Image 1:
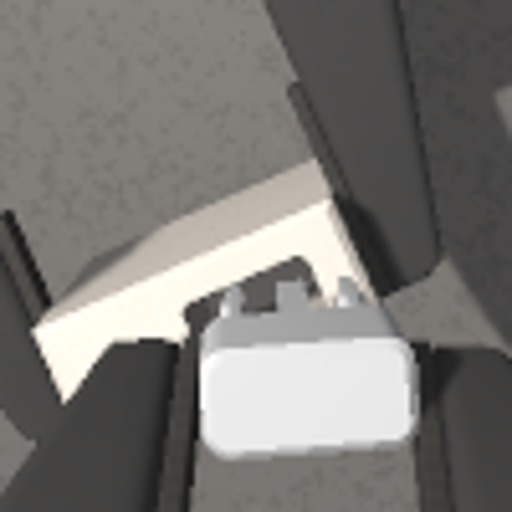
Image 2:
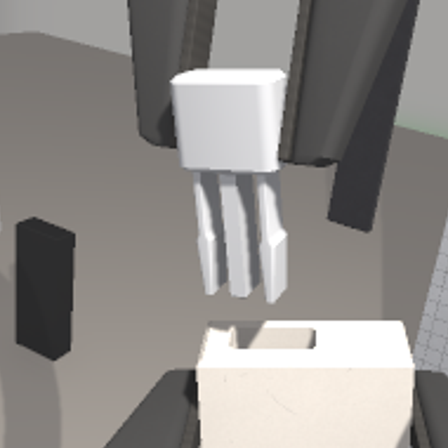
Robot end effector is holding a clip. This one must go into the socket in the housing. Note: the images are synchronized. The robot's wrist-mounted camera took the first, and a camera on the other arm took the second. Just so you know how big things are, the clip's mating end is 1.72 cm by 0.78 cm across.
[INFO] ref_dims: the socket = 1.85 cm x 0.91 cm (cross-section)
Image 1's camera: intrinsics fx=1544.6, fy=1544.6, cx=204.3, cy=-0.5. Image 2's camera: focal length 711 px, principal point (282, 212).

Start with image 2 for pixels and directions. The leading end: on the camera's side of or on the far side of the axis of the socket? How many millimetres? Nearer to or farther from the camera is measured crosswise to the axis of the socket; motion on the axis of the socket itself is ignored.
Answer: 0.3 mm to the far side
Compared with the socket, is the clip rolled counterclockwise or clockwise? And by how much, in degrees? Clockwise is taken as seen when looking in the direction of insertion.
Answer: 20° clockwise
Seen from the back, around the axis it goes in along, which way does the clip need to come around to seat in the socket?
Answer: Counterclockwise
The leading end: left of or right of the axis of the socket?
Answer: left
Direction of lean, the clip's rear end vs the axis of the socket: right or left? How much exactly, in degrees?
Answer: 3° left
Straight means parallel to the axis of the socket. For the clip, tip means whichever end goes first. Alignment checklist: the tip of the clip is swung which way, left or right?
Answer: right
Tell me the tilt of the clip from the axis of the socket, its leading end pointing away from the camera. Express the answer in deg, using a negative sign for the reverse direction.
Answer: -1
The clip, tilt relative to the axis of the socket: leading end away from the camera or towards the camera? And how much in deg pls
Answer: 1° towards
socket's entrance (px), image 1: (255, 310)
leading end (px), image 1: (291, 311)
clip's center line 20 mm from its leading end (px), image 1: (298, 344)
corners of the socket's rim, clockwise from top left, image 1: (178, 307), (304, 251), (332, 314), (206, 369)
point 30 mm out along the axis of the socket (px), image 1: (246, 363)
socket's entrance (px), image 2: (273, 337)
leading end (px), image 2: (246, 290)
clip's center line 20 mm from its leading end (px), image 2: (238, 200)
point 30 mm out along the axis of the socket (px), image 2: (270, 207)
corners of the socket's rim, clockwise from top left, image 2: (232, 327), (316, 327), (316, 349), (228, 348)
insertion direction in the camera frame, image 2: [0.01, 0.94, 0.35]
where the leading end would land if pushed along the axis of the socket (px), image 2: (247, 337)
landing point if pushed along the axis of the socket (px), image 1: (292, 293)
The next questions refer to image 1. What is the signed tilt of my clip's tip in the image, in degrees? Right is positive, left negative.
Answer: -3°
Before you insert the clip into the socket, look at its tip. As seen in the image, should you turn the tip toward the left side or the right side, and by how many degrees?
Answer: The right side, 3 degrees
